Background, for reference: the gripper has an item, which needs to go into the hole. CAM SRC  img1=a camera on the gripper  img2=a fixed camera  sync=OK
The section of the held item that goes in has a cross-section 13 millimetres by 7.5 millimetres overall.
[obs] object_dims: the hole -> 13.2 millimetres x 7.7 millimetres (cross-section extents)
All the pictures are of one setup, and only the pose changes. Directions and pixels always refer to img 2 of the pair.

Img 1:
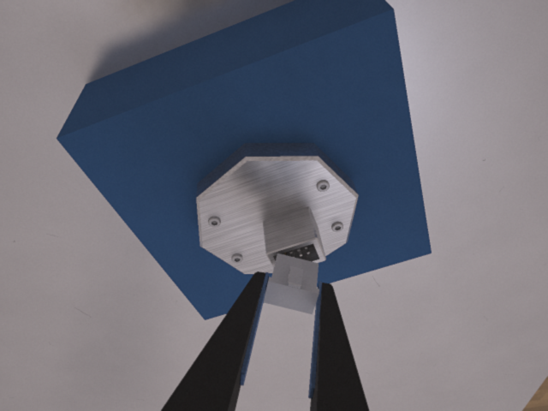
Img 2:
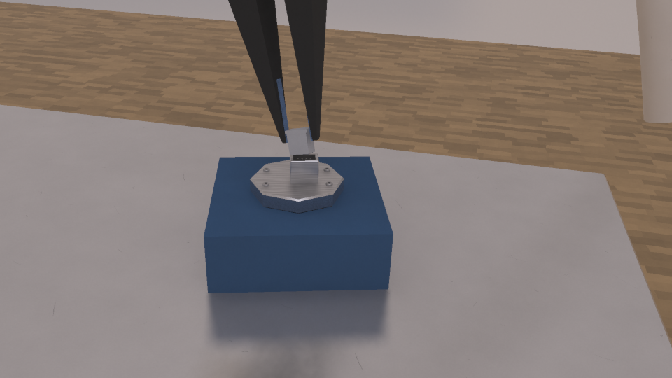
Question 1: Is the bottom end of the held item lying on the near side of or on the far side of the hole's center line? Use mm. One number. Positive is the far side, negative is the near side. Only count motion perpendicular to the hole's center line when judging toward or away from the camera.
-1.1
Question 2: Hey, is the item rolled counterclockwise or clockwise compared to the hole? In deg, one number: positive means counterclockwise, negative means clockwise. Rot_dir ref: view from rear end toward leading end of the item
-30
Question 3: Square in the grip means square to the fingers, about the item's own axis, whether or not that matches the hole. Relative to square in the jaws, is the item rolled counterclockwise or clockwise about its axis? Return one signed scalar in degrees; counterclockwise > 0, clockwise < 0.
-5
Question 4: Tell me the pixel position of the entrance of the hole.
(304, 157)
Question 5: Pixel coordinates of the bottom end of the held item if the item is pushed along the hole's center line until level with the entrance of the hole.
(302, 157)
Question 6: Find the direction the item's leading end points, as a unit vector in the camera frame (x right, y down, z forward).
[0.14, 0.97, 0.21]
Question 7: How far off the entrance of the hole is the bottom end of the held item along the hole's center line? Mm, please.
2.7 mm

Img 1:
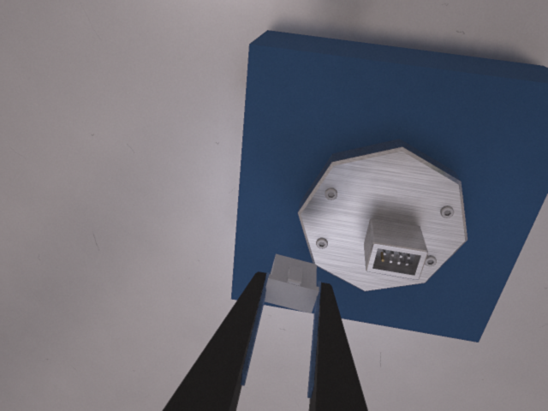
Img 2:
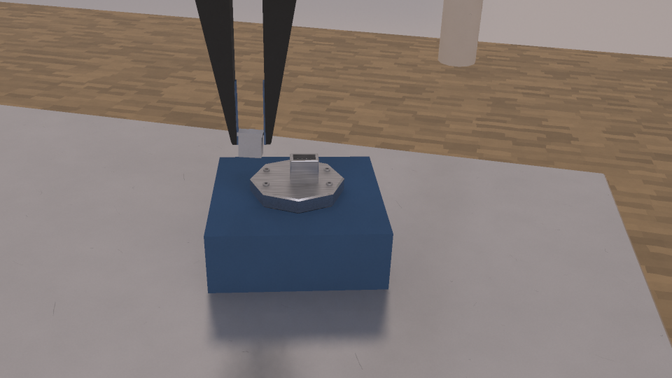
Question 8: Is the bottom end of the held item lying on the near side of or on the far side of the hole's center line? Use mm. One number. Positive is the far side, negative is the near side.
-6.0
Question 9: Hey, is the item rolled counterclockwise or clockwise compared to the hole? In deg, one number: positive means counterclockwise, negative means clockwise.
-7
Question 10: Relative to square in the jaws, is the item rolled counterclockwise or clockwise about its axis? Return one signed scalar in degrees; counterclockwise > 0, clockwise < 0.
-7
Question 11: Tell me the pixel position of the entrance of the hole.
(304, 157)
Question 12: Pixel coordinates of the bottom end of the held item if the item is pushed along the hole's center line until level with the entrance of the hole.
(251, 161)
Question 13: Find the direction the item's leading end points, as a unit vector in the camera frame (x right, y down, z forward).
[-0.05, 0.92, 0.38]
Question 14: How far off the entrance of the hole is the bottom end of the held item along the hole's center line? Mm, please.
3.8 mm

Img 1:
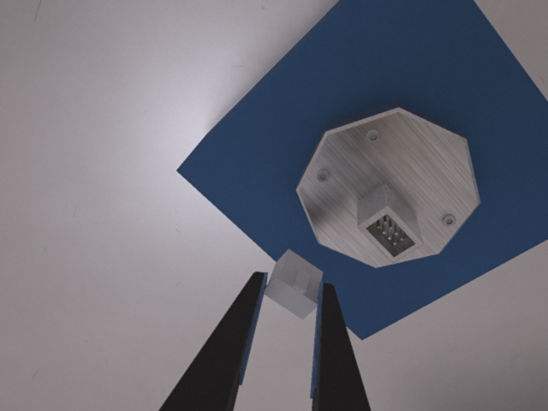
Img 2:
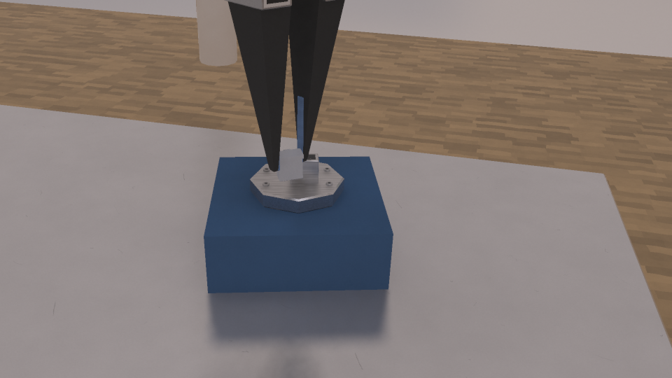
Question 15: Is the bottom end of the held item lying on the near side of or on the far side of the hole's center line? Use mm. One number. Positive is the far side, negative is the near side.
-28.2
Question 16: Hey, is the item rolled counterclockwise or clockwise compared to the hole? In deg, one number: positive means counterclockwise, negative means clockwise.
+12
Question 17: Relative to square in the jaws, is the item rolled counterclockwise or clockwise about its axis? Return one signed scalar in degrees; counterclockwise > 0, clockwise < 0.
-27
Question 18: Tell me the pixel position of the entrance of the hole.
(304, 157)
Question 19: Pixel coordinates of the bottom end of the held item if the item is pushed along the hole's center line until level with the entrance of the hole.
(289, 178)
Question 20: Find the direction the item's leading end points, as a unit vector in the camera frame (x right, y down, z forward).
[-0.01, 0.84, 0.54]
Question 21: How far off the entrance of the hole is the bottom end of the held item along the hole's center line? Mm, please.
0.9 mm

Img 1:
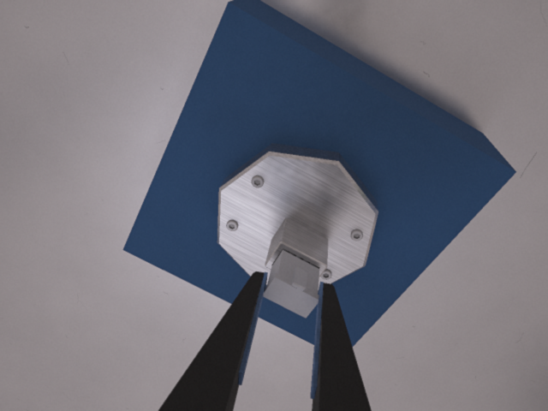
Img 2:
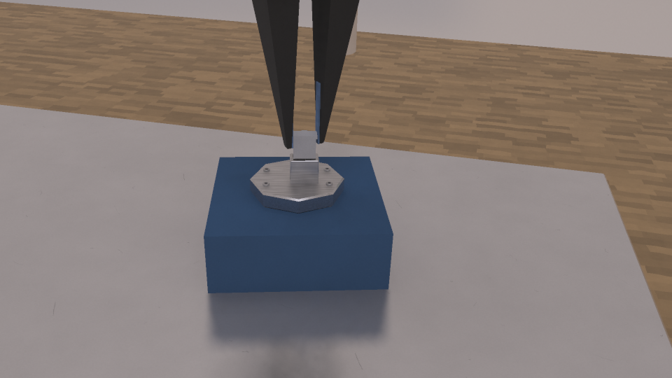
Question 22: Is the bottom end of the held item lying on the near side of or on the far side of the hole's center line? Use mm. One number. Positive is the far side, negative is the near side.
0.0
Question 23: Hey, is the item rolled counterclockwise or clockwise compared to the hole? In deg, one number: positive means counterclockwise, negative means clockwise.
0
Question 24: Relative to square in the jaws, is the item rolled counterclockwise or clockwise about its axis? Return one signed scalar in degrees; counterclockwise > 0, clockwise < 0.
-22
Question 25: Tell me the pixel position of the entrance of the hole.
(304, 157)
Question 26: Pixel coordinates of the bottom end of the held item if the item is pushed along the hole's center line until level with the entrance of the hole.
(304, 157)
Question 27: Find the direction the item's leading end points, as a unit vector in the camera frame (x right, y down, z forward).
[-0.03, 0.89, 0.46]
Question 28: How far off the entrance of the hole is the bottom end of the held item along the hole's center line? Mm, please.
0.4 mm

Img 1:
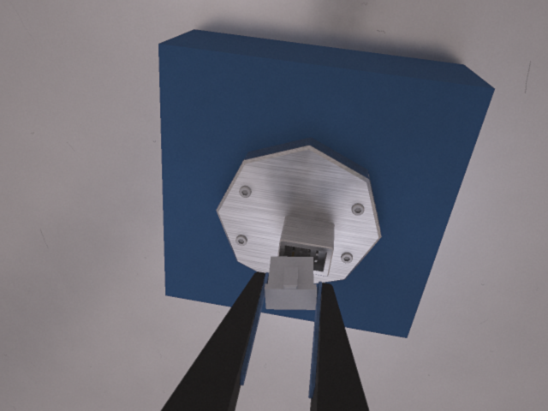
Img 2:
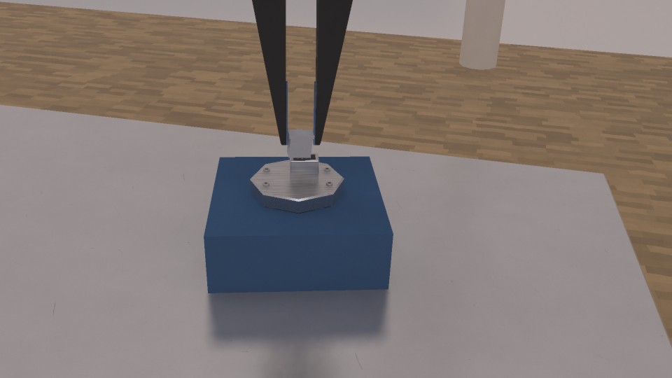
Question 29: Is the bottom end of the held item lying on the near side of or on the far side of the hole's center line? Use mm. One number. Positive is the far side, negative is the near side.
-1.9
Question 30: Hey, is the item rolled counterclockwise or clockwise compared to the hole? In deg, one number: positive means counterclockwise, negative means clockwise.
+8
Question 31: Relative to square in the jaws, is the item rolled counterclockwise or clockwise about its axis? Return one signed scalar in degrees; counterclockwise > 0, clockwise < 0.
+8
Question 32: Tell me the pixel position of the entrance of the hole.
(304, 157)
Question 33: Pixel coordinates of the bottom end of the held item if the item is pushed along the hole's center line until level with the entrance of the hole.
(298, 158)
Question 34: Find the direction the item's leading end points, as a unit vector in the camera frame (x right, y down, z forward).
[-0.12, 0.85, 0.51]
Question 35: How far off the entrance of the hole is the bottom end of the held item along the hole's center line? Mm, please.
2.1 mm

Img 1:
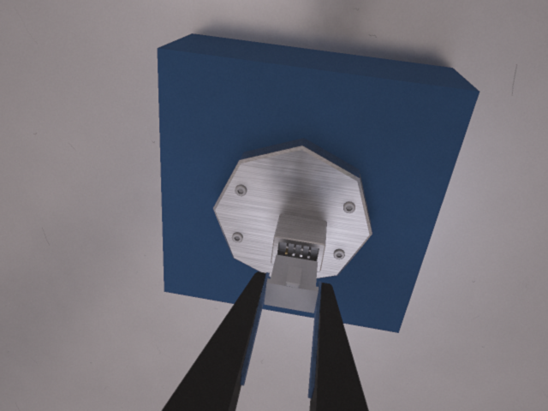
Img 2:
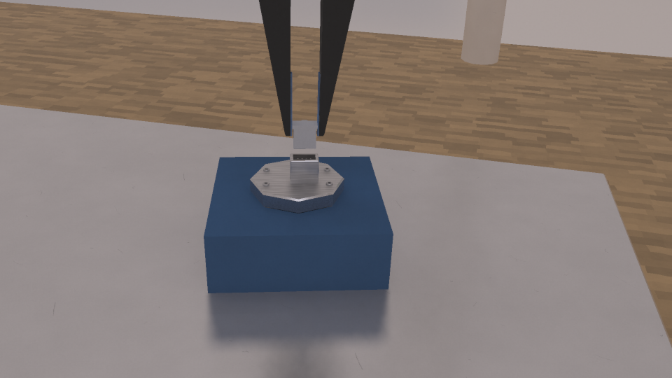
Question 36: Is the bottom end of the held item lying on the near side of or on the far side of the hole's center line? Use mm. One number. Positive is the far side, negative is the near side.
0.0
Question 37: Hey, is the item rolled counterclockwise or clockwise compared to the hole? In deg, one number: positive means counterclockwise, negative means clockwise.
0
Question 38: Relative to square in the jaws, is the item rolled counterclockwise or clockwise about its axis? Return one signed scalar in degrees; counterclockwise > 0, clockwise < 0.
0
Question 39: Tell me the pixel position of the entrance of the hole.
(304, 157)
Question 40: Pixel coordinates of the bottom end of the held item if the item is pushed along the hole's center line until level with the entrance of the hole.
(304, 157)
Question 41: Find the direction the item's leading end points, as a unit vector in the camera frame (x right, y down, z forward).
[-0.03, 0.89, 0.46]
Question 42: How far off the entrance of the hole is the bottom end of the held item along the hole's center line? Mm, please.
6.8 mm
